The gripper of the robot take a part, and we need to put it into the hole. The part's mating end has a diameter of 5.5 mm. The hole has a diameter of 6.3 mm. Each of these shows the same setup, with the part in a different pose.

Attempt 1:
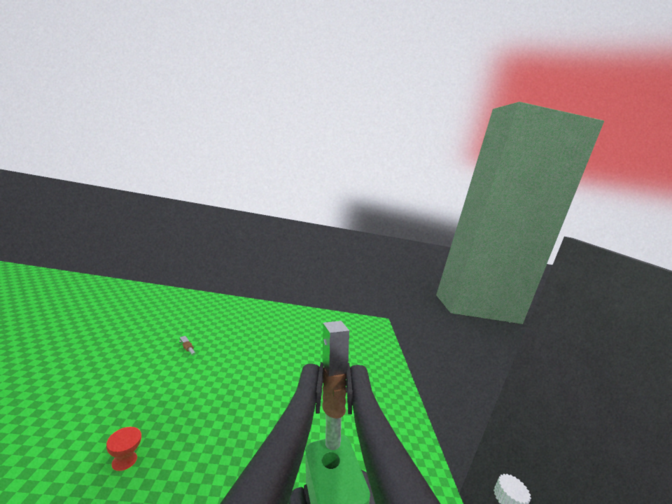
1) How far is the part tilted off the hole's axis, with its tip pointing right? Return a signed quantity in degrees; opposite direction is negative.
0

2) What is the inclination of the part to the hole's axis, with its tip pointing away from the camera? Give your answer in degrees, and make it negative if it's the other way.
-9
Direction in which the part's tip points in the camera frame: [-0.02, 0.99, 0.17]

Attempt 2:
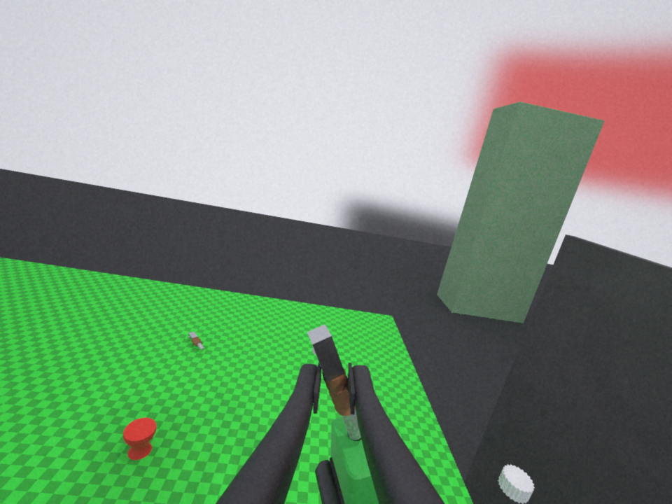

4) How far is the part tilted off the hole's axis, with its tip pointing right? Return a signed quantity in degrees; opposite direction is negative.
+18
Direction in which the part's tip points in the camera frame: [0.29, 0.91, 0.30]

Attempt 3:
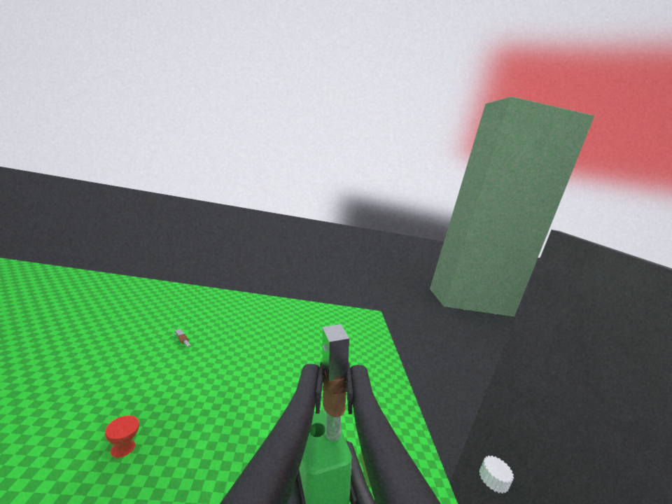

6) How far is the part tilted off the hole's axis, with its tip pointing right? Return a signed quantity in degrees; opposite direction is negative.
0

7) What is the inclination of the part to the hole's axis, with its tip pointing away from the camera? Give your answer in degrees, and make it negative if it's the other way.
0
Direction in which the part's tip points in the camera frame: [-0.02, 0.94, 0.34]

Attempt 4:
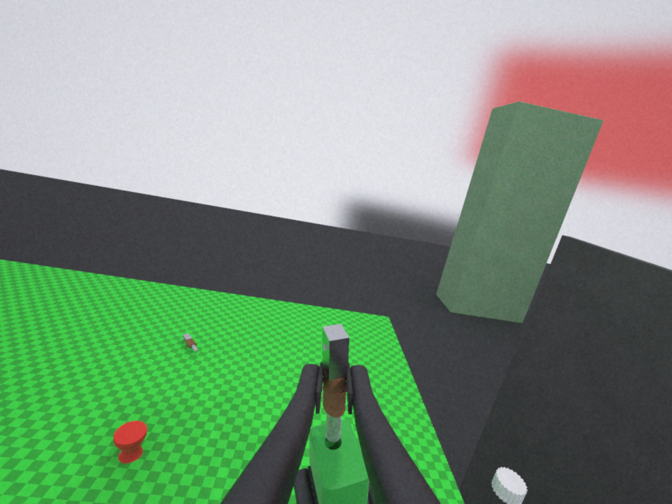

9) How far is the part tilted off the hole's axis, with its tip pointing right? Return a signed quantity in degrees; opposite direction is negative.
0

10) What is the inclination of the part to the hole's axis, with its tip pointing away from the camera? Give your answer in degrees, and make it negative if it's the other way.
0
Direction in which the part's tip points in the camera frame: [-0.02, 0.95, 0.32]

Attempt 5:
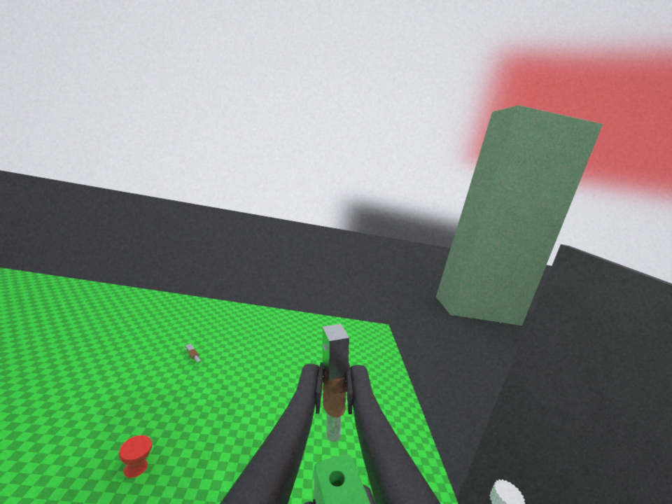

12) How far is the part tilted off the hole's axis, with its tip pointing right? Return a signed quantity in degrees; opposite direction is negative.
0

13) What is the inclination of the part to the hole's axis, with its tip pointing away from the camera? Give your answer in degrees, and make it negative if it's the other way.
0
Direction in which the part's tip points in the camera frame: [-0.02, 0.95, 0.32]

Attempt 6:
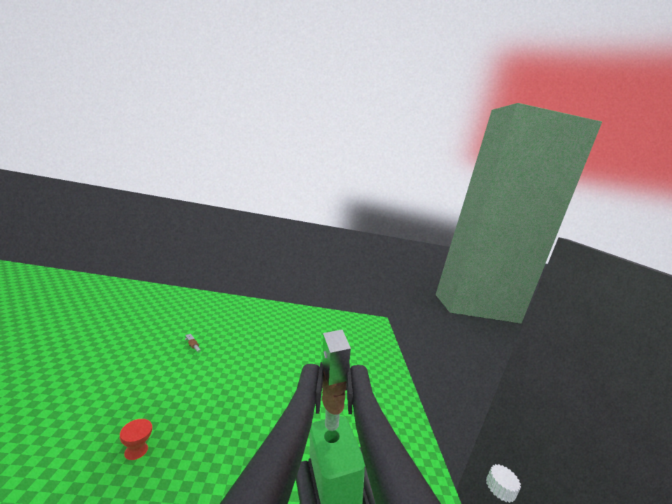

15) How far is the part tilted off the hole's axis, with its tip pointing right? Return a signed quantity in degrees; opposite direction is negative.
-1

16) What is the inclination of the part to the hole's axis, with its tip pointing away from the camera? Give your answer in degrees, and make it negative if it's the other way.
+11
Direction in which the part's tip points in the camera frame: [-0.04, 0.87, 0.50]

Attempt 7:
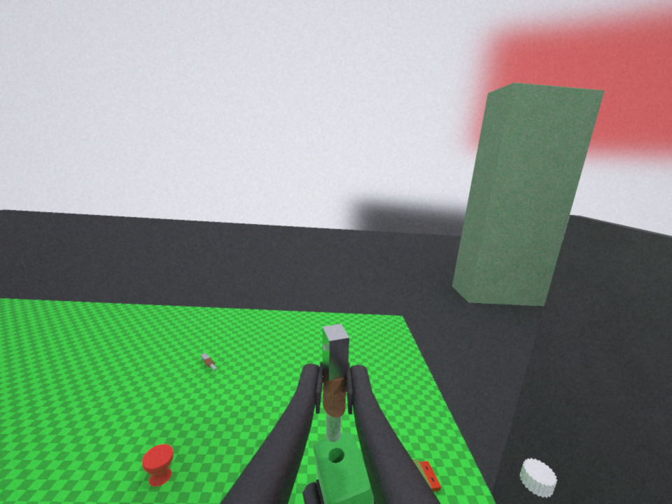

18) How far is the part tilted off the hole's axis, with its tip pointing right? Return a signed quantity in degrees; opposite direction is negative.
-7

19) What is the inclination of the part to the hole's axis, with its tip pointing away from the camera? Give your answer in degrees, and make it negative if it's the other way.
+1
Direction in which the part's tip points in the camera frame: [-0.02, 0.95, 0.32]

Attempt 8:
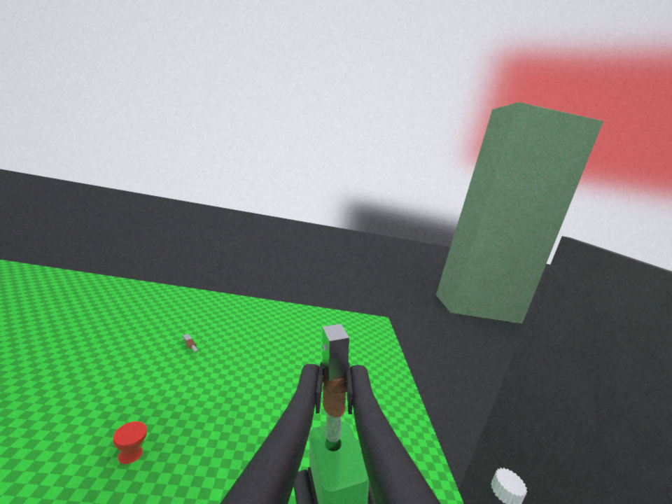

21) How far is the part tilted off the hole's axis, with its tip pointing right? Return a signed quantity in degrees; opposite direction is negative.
0

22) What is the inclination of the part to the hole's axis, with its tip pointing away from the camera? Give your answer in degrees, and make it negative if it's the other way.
0
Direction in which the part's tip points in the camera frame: [-0.02, 0.95, 0.32]
